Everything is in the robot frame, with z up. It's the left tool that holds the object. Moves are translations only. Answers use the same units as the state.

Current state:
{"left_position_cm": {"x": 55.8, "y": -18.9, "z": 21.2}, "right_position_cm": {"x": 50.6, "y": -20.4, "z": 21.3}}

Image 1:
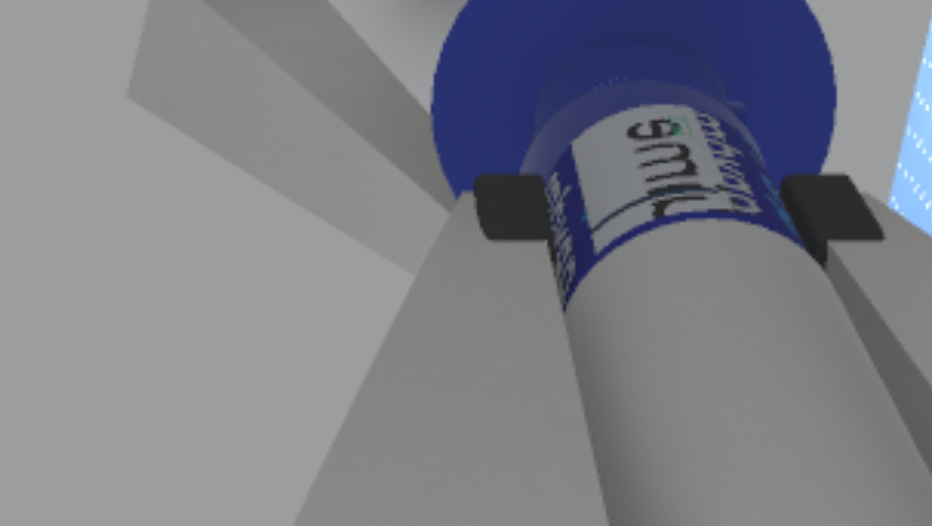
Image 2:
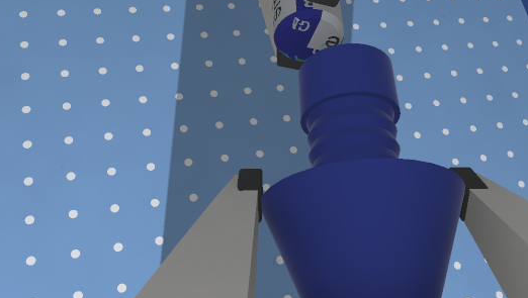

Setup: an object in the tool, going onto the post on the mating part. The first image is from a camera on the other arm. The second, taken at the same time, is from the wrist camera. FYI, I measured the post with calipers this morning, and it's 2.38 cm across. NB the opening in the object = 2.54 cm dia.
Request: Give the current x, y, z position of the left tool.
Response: {"x": 55.8, "y": -18.9, "z": 21.2}
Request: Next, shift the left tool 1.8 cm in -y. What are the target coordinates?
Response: {"x": 55.8, "y": -20.7, "z": 21.2}
